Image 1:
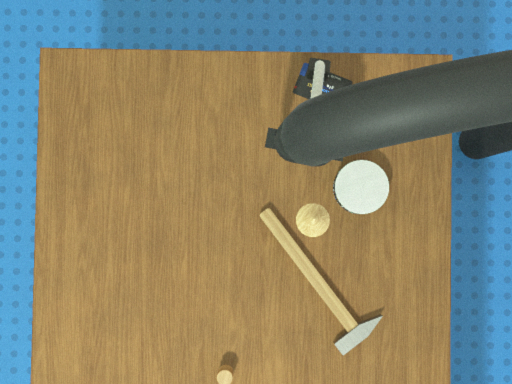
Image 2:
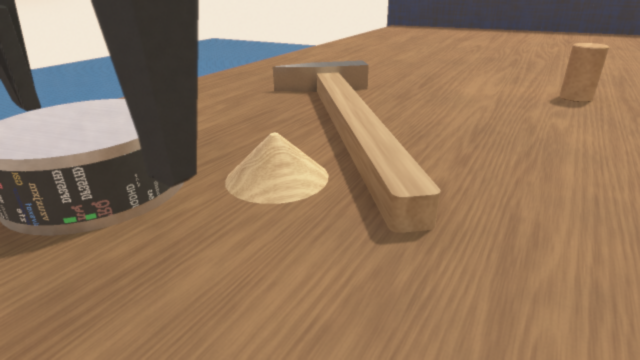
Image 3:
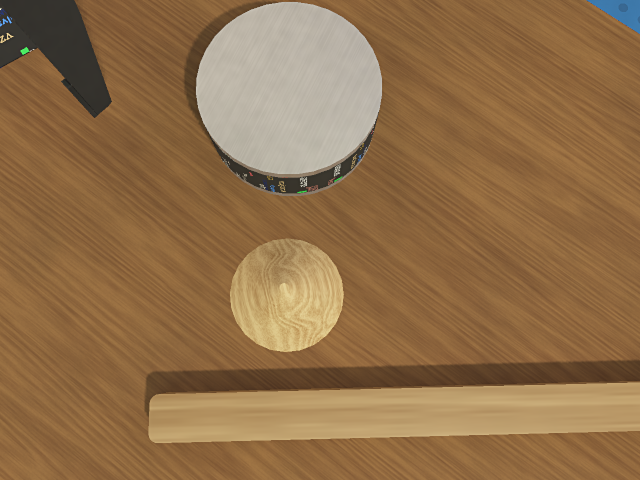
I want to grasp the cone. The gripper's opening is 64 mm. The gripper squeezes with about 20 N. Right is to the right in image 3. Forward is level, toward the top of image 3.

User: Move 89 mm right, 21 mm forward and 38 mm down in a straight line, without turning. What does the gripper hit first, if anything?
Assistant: The can
